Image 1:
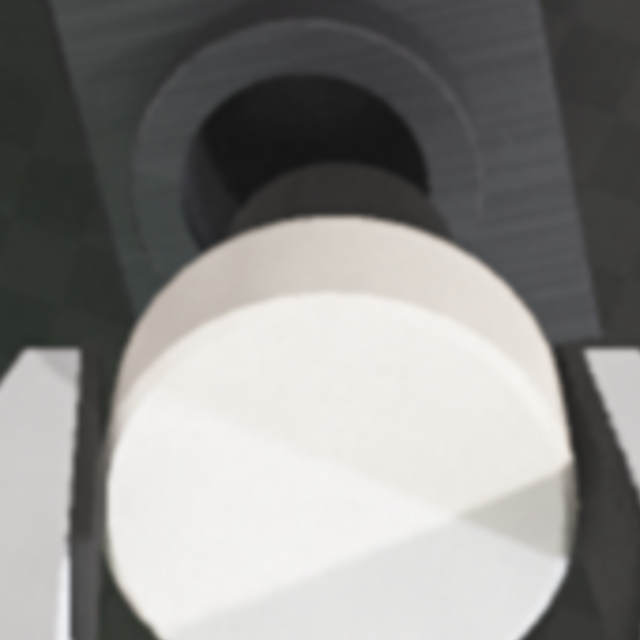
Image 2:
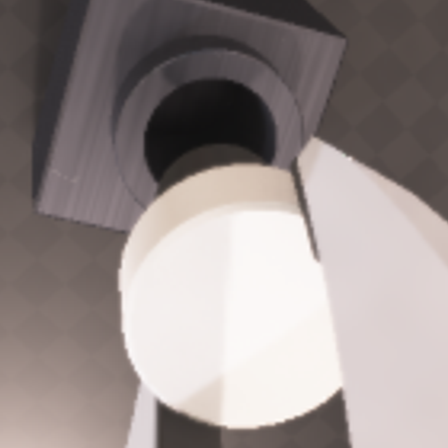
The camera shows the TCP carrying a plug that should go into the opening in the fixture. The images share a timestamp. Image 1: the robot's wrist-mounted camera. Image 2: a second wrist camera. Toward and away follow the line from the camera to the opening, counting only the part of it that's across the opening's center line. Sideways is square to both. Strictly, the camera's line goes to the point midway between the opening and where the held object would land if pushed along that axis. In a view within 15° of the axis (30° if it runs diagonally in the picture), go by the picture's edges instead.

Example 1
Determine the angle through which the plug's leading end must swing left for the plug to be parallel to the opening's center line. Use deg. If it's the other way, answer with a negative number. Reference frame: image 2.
2

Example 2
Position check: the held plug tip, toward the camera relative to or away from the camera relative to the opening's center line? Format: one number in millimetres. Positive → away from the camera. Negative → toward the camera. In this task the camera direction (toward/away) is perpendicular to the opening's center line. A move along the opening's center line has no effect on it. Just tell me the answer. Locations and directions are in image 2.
2.6

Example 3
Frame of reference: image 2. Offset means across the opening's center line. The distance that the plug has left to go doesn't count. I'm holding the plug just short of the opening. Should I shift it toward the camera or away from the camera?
I should shift it toward the camera.

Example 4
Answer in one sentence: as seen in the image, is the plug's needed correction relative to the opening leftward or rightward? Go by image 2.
Its needed correction is rightward.

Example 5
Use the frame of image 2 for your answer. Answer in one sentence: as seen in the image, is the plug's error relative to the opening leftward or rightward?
Its error is leftward.

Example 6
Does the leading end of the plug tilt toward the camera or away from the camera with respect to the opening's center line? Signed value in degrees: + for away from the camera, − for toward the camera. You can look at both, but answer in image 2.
1
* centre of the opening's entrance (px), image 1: [304, 192]
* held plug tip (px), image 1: [339, 273]
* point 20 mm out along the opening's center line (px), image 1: [296, 264]
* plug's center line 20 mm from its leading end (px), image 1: [337, 370]
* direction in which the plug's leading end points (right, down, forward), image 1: [0.09, -0.41, 0.91]
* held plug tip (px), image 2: [218, 204]
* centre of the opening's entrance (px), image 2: [210, 143]
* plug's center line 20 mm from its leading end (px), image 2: [232, 252]
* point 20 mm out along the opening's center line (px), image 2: [227, 180]
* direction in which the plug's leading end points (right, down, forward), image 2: [-0.07, -0.37, 0.93]
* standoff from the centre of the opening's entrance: 22.2 mm
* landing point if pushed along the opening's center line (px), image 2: [200, 161]
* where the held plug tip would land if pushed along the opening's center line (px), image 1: [344, 193]

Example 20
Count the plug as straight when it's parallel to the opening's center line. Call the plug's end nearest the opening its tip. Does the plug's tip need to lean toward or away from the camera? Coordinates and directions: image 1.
It needs to lean away from the camera.

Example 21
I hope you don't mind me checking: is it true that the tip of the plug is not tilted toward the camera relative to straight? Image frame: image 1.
No

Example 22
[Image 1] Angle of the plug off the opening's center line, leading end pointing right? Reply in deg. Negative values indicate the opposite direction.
-1
